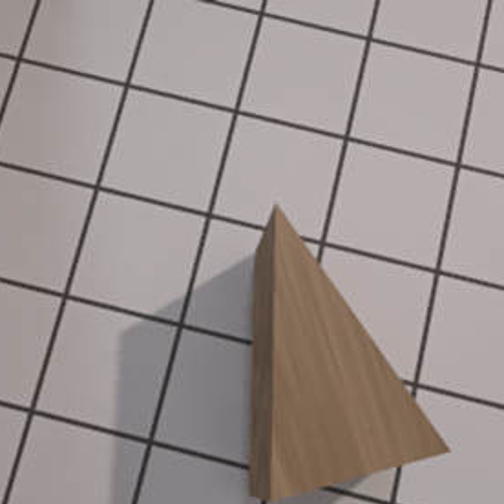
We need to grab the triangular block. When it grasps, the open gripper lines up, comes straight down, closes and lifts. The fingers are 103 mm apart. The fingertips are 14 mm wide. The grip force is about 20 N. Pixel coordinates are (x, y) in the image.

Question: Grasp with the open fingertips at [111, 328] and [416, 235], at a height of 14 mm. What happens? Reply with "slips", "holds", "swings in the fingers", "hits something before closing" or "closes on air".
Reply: holds
